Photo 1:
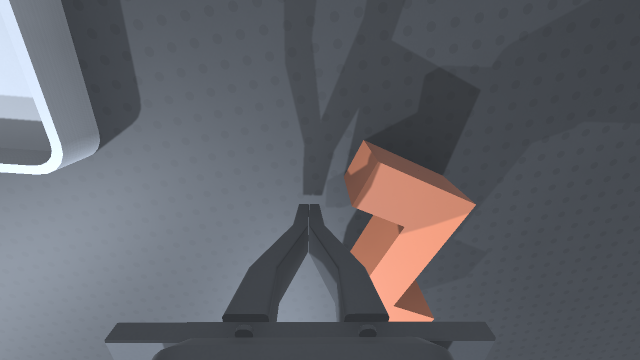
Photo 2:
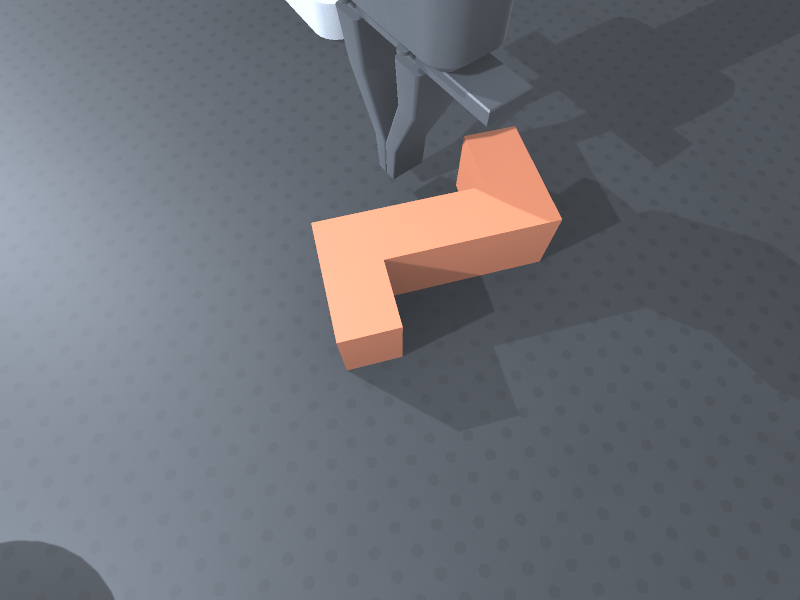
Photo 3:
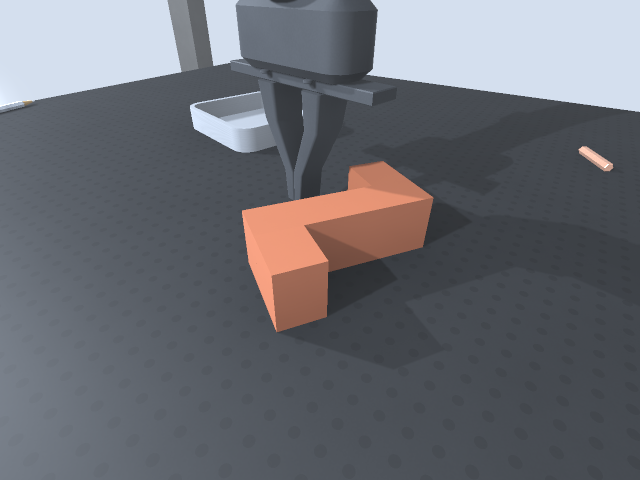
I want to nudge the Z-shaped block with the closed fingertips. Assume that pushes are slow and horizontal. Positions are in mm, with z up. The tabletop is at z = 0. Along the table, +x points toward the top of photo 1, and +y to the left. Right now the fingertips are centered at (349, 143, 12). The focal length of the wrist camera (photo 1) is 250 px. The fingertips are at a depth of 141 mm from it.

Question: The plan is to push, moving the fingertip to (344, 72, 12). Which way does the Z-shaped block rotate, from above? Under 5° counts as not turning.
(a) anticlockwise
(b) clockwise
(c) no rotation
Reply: b
